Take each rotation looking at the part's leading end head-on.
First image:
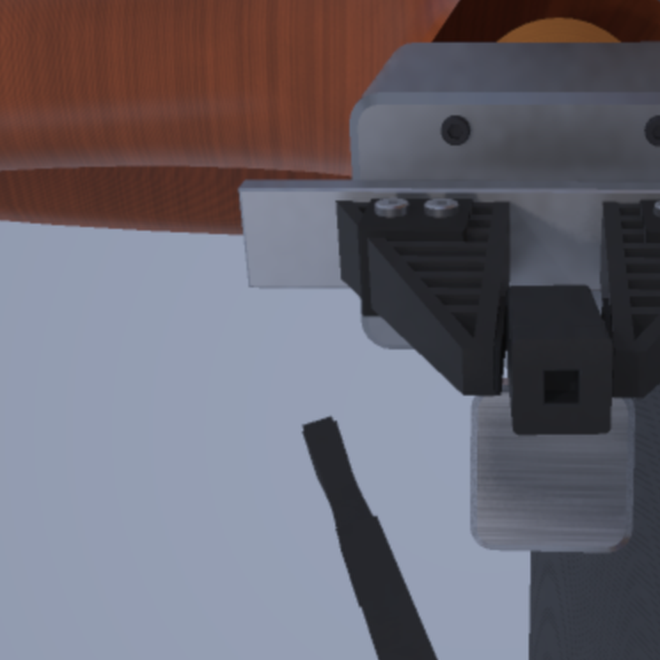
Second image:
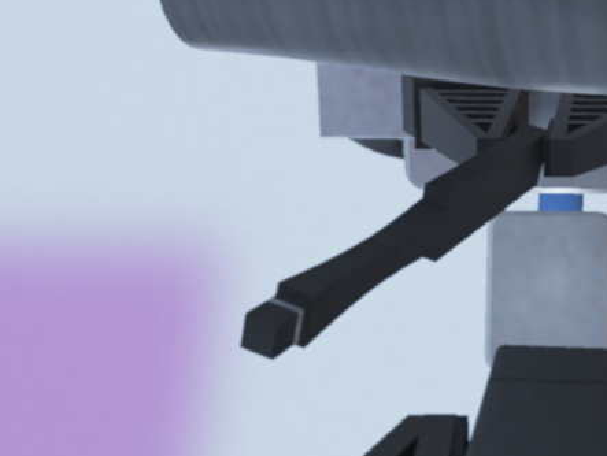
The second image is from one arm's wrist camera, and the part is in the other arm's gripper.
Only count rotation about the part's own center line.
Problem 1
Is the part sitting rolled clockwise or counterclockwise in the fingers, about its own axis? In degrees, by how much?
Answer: 14 degrees clockwise
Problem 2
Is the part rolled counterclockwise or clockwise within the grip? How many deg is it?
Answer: 14 degrees clockwise
